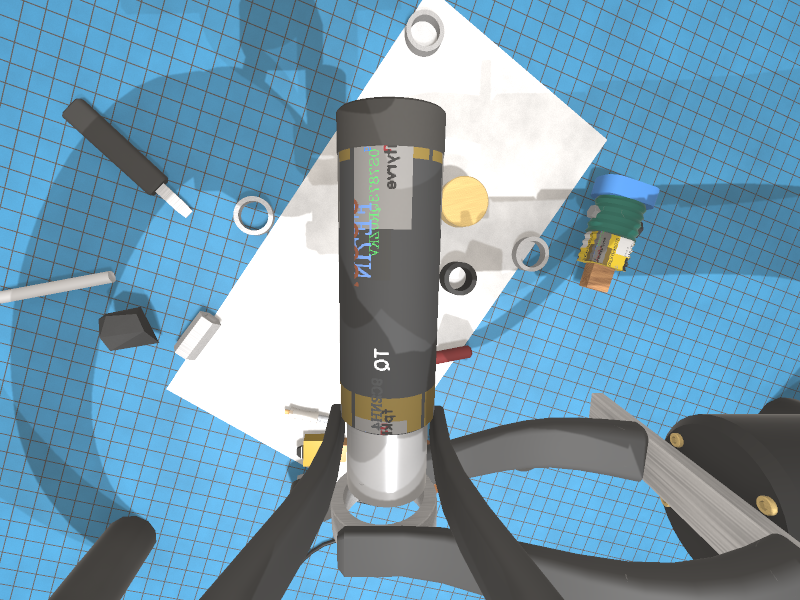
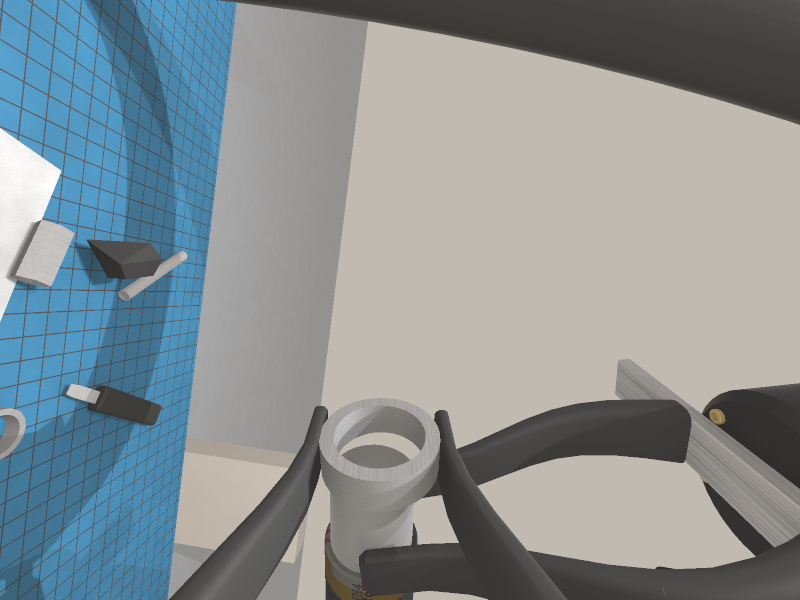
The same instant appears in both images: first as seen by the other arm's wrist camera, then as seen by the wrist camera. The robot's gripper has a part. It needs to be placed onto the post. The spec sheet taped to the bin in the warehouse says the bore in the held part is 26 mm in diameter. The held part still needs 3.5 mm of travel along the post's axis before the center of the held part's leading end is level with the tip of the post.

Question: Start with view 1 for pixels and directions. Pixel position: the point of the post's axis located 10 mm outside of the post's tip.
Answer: (386, 506)
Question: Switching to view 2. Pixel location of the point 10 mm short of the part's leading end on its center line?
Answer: (379, 434)
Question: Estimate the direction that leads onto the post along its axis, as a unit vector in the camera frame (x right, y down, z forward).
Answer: [-0.04, 0.94, 0.33]
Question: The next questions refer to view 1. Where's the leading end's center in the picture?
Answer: (383, 492)
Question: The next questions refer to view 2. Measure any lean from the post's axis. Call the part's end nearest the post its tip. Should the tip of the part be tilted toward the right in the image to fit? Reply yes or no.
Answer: no
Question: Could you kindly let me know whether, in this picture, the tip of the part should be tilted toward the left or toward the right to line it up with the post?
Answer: The tip should be tilted toward the left.
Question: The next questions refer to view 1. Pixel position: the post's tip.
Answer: (386, 479)
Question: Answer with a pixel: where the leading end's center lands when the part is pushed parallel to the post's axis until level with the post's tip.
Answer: (383, 483)
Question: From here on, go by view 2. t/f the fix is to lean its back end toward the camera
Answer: false
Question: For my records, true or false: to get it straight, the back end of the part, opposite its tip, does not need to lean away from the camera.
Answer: False
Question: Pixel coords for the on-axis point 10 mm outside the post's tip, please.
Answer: (374, 445)
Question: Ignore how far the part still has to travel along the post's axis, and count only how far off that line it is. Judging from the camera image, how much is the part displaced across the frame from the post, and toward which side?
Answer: 1.9 mm toward the right
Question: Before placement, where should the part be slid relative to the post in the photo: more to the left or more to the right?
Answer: It should be slid more to the left.
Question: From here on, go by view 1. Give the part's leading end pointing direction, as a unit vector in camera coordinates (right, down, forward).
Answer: [-0.03, -0.97, -0.23]
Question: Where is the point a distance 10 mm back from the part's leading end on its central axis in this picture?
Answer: (384, 519)
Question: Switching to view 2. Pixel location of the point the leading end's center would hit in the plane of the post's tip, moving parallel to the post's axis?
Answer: (379, 471)
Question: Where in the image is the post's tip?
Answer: (373, 473)
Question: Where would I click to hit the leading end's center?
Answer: (380, 462)
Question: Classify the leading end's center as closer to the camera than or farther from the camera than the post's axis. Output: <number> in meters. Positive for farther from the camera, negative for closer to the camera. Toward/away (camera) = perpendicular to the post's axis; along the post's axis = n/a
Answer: 0.0009
